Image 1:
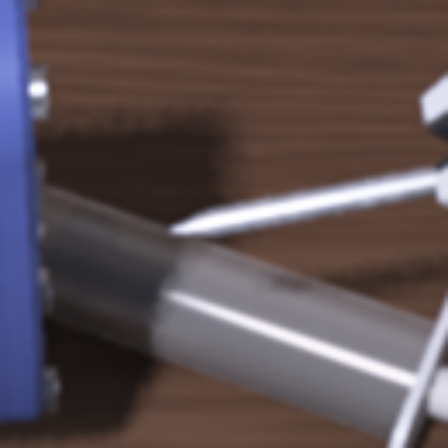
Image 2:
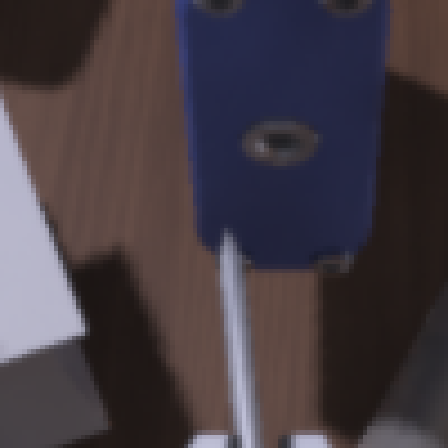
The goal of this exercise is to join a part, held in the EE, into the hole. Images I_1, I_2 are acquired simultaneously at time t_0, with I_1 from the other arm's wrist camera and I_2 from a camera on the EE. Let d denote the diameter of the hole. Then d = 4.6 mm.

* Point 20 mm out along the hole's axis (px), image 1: (217, 189)
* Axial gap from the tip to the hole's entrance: 13.9 mm
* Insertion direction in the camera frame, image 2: [0.00, -0.87, 0.49]
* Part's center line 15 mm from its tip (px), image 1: (299, 206)
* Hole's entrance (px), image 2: (280, 146)
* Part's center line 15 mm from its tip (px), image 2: (238, 337)
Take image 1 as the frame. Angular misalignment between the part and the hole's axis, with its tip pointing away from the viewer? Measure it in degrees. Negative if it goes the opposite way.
-0.3
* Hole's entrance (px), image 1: (45, 200)
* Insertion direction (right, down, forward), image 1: [-1.00, 0.06, -0.04]
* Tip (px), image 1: (171, 231)
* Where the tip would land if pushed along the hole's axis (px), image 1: (48, 238)
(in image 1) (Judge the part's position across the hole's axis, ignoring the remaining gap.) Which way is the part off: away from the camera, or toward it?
toward
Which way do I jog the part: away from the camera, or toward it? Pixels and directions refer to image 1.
away
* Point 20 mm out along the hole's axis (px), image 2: (279, 283)
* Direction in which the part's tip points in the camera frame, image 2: [-0.11, -0.84, 0.54]
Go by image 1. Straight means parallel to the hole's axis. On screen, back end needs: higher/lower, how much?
Lower, 7.1°
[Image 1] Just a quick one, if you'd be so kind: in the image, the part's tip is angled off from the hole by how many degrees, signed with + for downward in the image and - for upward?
+7.1°
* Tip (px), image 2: (228, 232)
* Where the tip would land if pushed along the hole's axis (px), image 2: (230, 138)
